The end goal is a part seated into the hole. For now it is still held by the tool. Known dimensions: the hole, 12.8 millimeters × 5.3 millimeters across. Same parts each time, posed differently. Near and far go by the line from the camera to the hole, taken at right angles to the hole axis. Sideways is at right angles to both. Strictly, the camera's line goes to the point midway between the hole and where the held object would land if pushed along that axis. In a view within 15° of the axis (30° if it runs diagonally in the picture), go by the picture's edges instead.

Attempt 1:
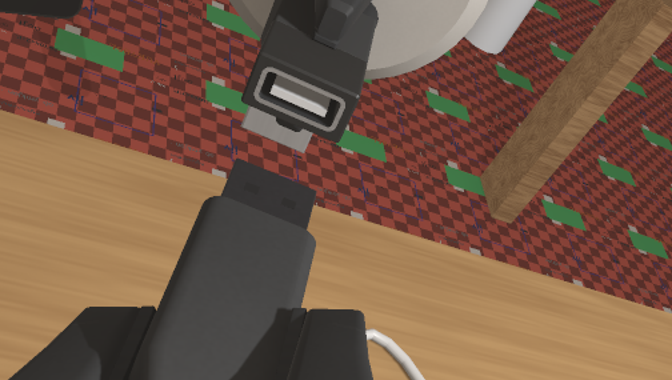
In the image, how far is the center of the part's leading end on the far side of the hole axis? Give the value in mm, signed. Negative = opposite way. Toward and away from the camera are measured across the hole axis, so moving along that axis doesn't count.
-0.1

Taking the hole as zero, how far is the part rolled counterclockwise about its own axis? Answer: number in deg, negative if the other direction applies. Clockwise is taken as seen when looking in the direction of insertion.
0
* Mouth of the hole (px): [299, 99]

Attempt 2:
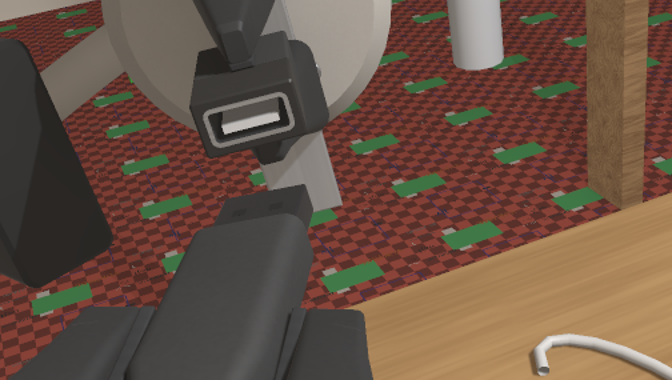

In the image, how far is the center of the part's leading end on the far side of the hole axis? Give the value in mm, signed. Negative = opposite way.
+2.9

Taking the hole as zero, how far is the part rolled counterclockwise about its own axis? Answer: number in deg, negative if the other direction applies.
+1
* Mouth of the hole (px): [249, 120]

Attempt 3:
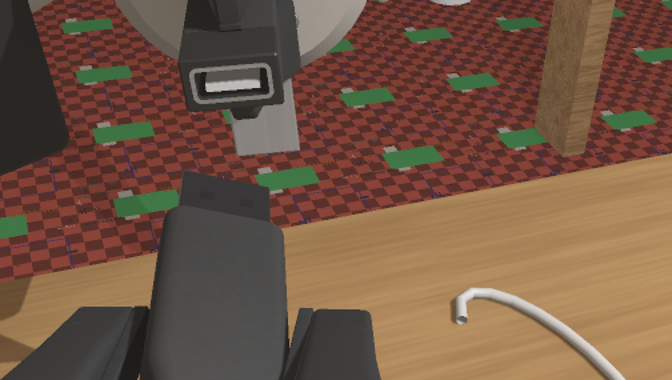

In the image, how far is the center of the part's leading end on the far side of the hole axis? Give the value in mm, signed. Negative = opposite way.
-2.4

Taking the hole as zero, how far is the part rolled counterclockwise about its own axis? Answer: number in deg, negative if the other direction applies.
-20
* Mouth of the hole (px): [232, 83]

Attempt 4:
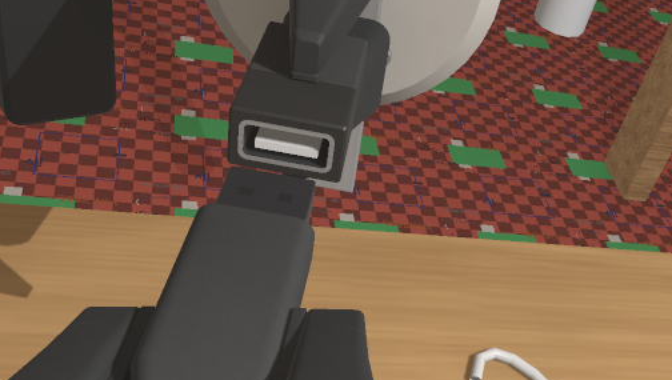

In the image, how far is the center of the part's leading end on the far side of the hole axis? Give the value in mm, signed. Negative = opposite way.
+0.1

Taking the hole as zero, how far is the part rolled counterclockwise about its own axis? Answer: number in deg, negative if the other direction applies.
0
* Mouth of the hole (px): [285, 146]

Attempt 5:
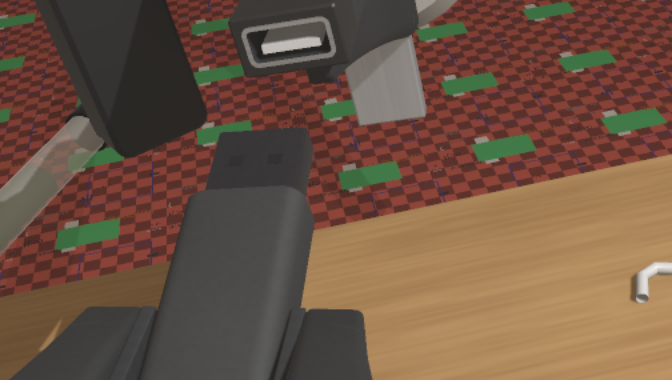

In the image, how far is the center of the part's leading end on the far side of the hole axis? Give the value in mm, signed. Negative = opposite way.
+0.7

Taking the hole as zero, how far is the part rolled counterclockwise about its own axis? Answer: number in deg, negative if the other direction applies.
-3
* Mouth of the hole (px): [288, 42]

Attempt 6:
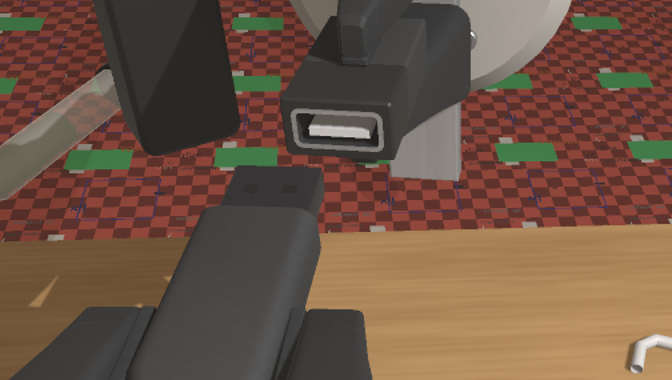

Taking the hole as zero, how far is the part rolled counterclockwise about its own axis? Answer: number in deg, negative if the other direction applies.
0
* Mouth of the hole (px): [337, 130]
